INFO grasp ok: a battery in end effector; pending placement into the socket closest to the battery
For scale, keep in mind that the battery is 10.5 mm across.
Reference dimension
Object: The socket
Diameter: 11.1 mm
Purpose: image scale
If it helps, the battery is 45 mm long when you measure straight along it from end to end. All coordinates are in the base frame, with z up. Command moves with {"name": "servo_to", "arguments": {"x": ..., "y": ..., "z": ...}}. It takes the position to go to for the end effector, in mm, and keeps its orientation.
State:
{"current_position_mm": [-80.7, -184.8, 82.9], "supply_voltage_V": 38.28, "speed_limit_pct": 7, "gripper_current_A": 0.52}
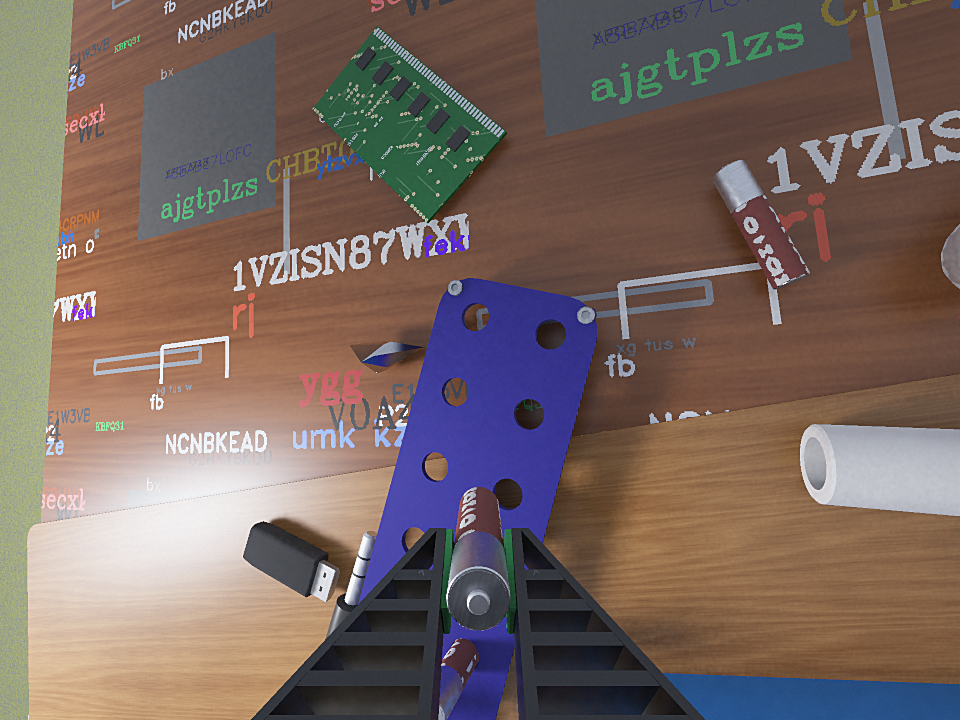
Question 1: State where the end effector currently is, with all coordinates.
[-80.7, -184.8, 82.9]
